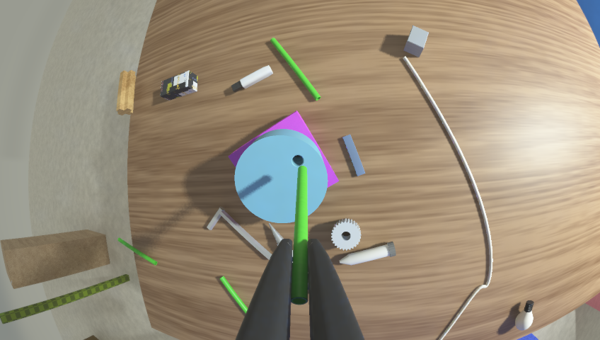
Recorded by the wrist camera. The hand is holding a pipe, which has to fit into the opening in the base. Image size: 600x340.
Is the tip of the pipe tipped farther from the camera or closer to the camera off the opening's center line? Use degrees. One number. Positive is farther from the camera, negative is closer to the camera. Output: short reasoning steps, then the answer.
Tip at (302, 169)
50 mm back along its center line: (301, 219)
If it were straight, that would be at (303, 202)
The difference has a component of 18.9 px farther from the camera
At about 1.83 px/mm, that's 18.9 / 1.83 = 10.3 mm
Its tail end leans asin(10.3 / 50) = 12° that way, so its tip points closer to the camera
=> -12
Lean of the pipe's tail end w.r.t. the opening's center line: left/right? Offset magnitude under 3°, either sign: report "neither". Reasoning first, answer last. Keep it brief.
Tip at (302, 169)
50 mm back along its center line: (301, 219)
If it were straight, that would be at (303, 202)
The difference has a component of 2.2 px left
At about 2.08 px/mm, that's 2.2 / 2.08 = 1.1 mm
Its tail end leans asin(1.1 / 50) = 1° that way, so its tip points right
=> neither
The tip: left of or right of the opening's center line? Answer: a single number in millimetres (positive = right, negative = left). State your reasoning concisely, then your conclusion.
Tip at (302, 169), opening at (297, 160)
Gap along the axis ≈ 21.2 mm
Pushed straight in, it lands at (302, 161)
Its miss has a component of 4.5 px right
Scale that way ≈ 1.32 px/mm
Offset = 4.5 / 1.32 = 3.4 mm
=> 3.4
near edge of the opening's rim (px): (297, 155)
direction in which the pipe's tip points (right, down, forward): [0.02, -0.49, 0.87]
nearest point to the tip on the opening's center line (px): (297, 169)
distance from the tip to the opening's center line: 3.5 mm
